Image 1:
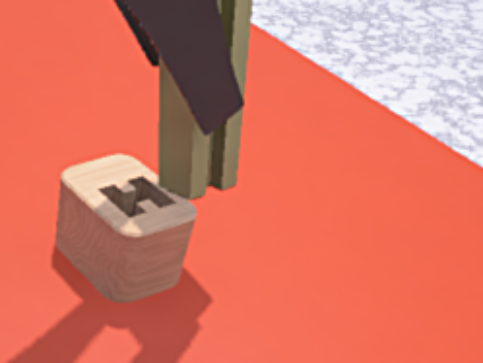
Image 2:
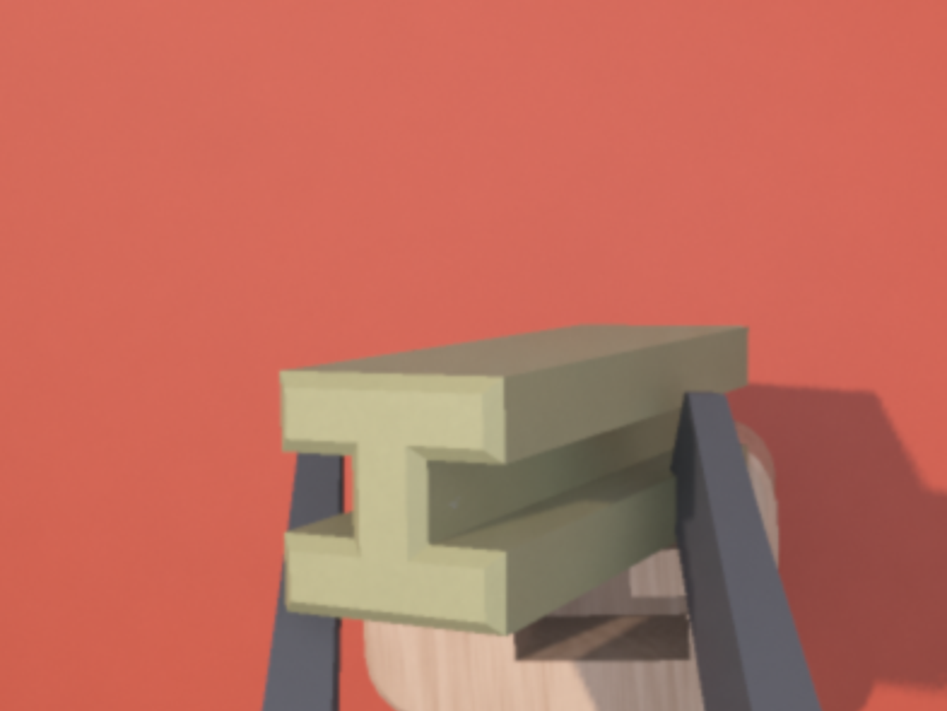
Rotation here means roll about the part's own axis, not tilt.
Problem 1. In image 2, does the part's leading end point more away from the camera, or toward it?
away
